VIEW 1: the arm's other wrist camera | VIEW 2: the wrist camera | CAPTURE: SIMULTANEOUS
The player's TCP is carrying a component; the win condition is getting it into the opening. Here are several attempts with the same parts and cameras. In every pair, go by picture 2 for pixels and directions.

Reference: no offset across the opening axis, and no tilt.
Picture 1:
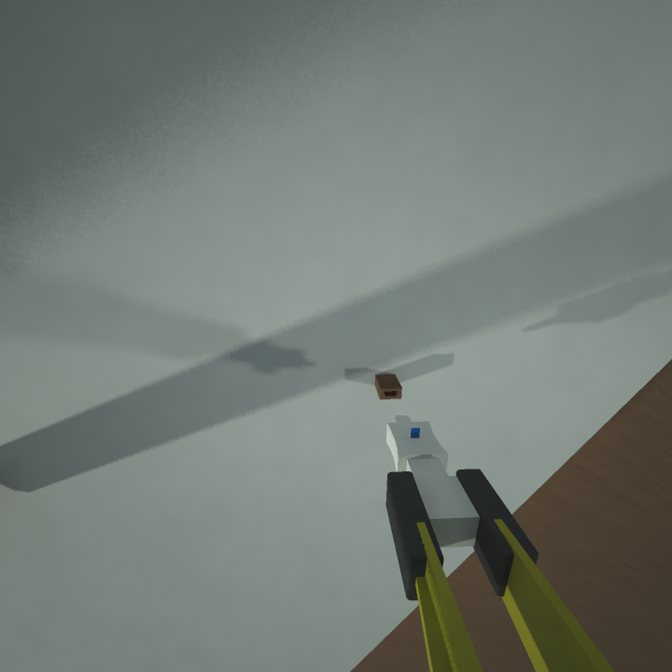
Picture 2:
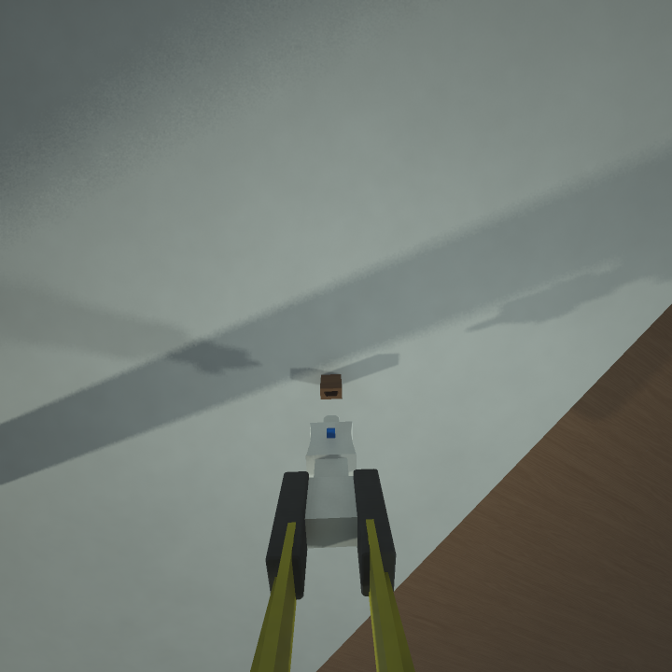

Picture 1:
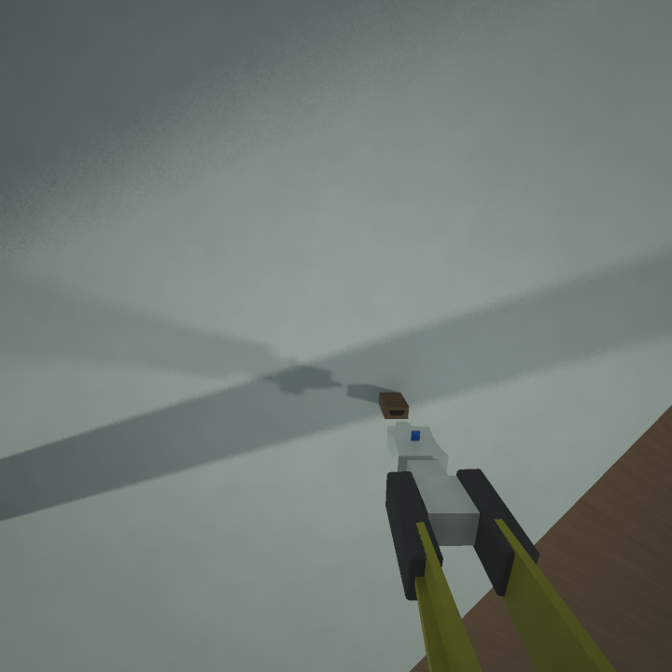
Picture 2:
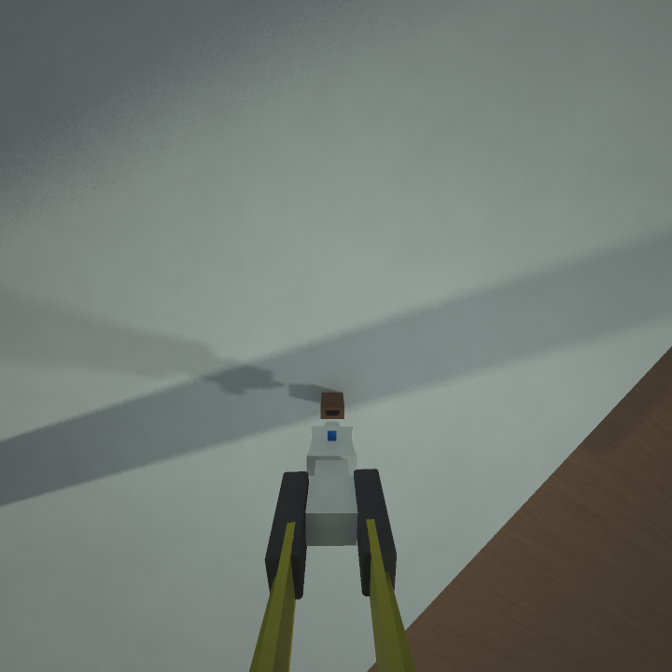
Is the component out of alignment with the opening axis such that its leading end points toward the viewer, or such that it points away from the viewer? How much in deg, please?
0°

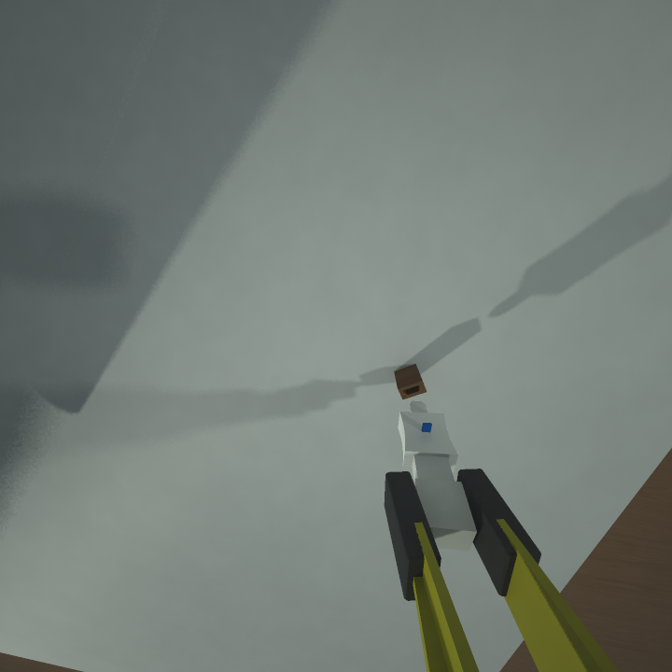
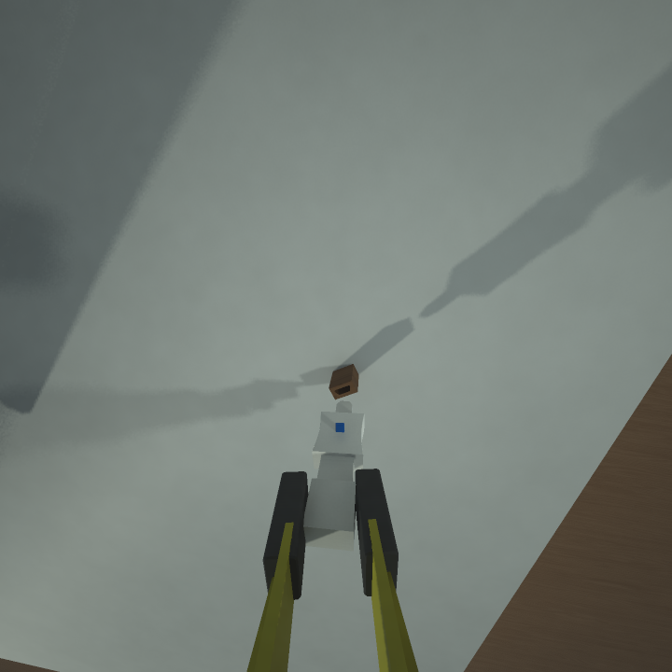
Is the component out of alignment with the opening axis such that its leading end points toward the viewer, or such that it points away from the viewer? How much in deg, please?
8° toward

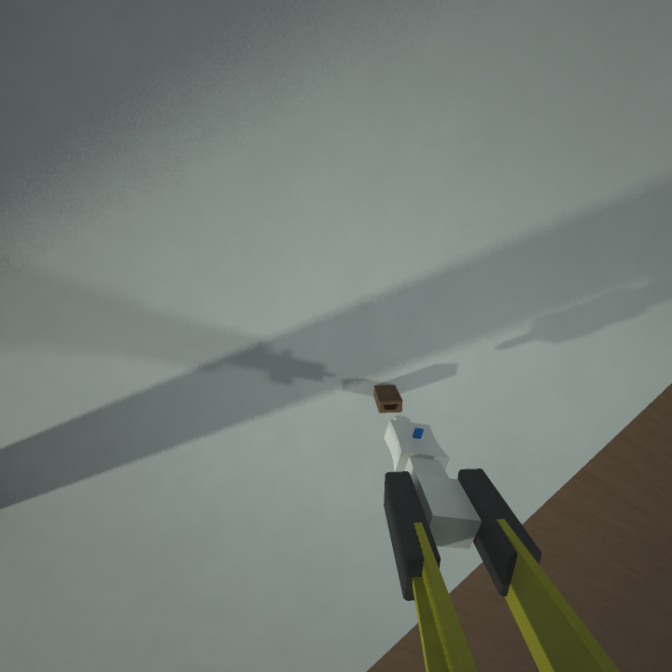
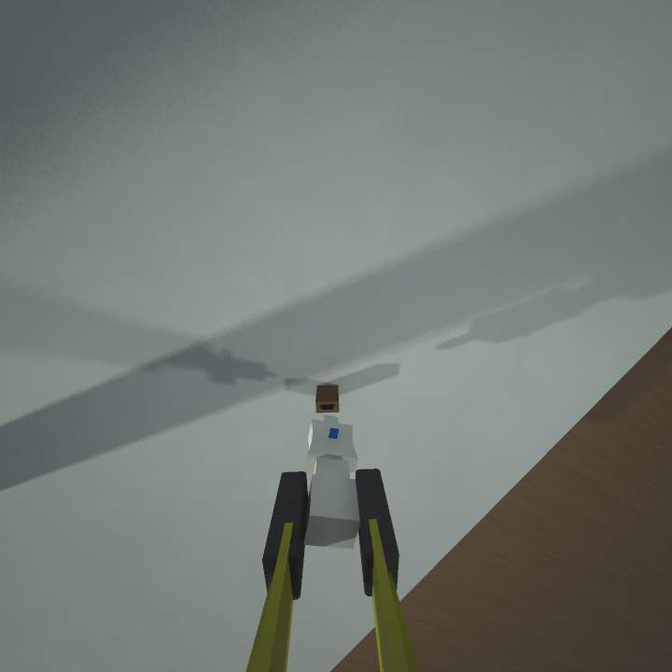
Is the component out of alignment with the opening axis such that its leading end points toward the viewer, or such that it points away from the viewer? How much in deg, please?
0°

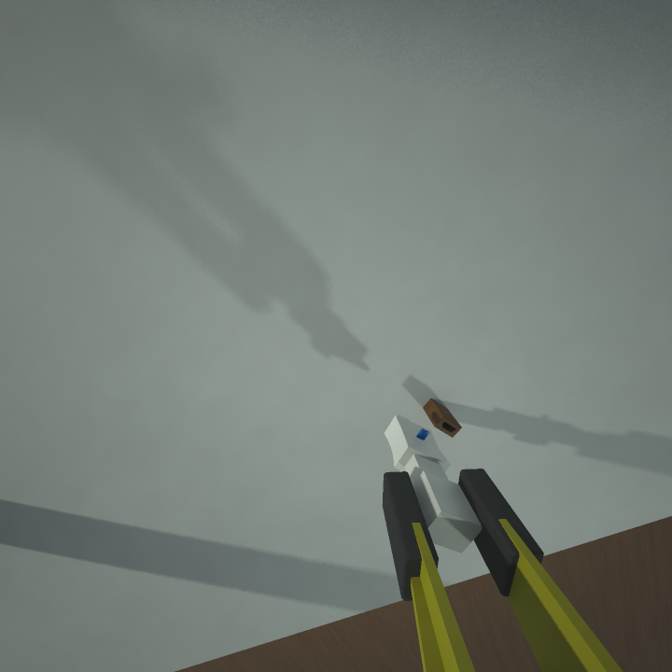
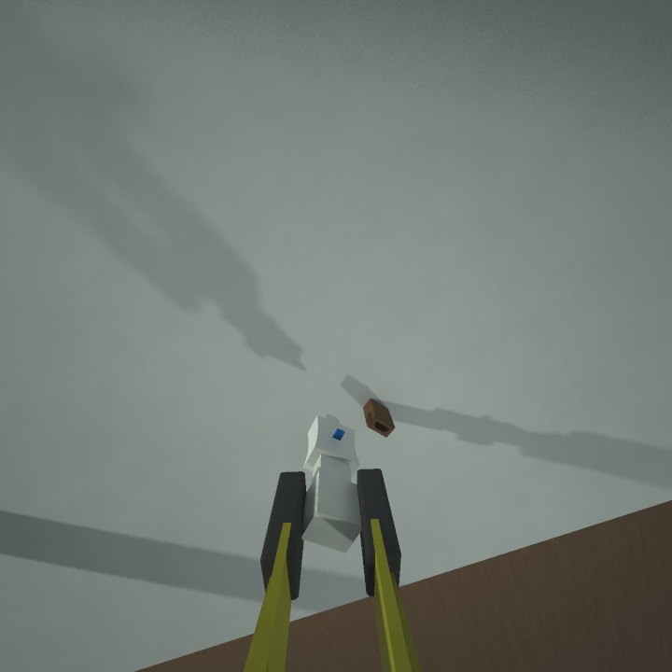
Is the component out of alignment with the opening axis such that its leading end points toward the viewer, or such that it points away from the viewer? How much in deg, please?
0°

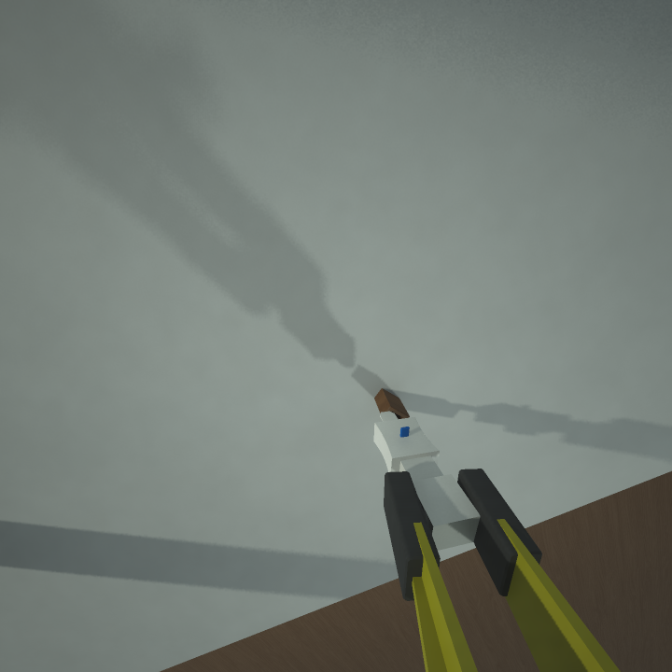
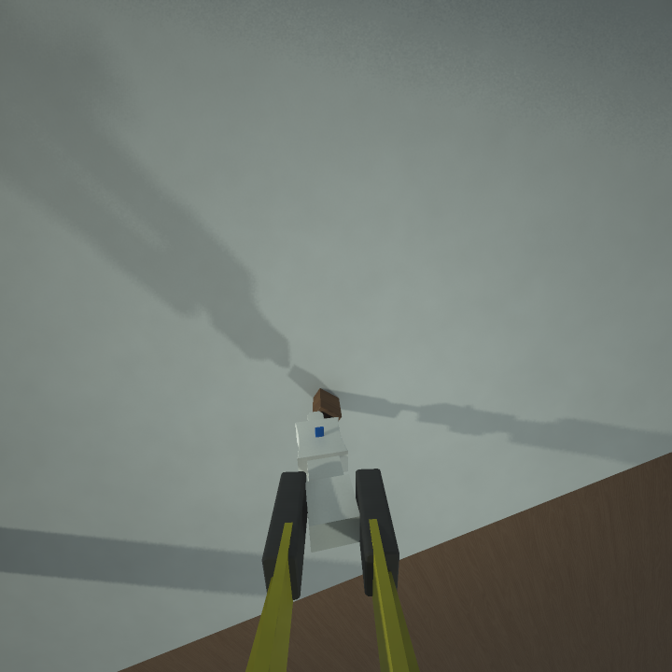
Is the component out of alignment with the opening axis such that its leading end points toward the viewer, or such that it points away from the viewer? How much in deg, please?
2° toward
